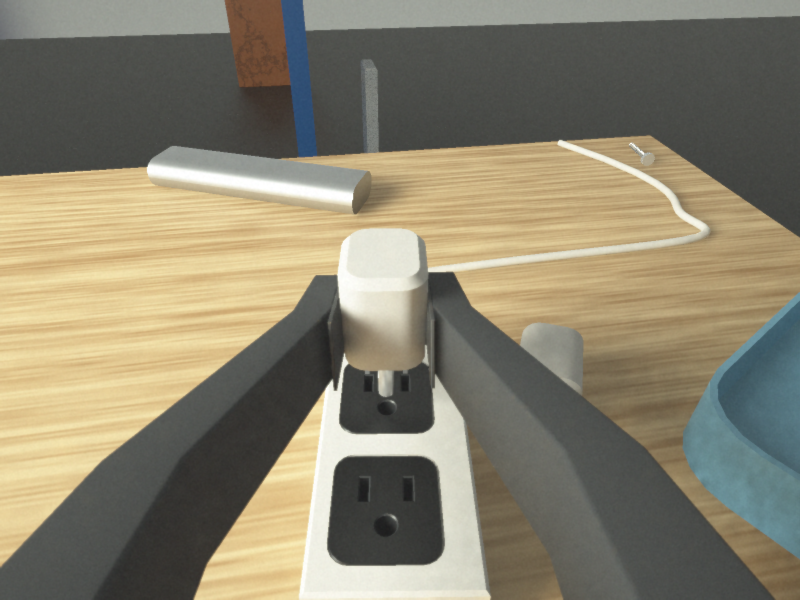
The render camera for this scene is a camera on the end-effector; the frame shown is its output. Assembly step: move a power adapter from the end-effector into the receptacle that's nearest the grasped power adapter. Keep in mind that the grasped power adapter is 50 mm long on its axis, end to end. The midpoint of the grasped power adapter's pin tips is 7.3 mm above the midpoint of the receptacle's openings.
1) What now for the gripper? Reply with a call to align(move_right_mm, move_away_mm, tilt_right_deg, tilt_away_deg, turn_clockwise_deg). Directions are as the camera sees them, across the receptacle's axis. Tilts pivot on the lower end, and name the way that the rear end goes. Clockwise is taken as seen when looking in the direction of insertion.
align(0.2, 0.0, 1, 0, 0)

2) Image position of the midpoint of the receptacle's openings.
x=387, y=393

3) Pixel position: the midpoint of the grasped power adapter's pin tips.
x=386, y=378

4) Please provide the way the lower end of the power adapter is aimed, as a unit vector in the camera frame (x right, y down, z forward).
[0.00, 0.79, 0.61]

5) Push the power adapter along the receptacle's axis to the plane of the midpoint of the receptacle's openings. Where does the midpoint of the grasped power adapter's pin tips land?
x=386, y=393

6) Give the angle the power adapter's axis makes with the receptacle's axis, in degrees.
1 degree
